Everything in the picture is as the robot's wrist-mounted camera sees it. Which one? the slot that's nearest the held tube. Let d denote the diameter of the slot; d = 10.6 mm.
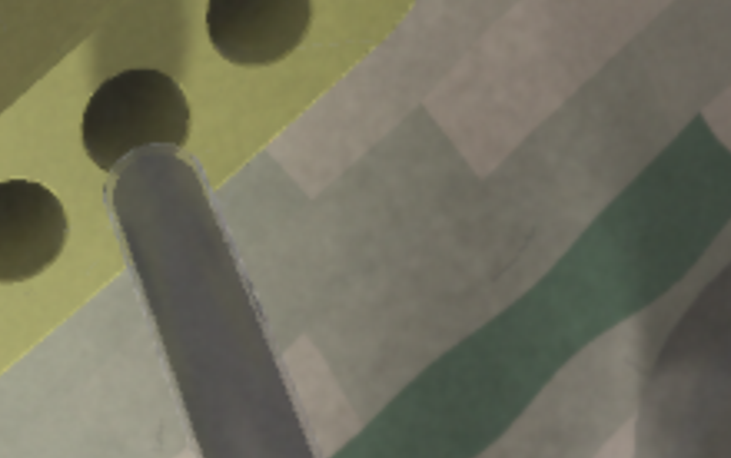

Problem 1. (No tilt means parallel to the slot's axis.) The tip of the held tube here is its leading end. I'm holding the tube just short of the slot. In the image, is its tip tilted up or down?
Up
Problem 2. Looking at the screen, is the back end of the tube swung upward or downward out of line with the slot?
downward
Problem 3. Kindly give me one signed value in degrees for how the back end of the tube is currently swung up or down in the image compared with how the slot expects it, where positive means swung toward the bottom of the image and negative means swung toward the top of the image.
+14°
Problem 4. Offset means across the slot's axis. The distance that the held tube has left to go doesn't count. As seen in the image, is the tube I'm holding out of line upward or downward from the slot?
downward
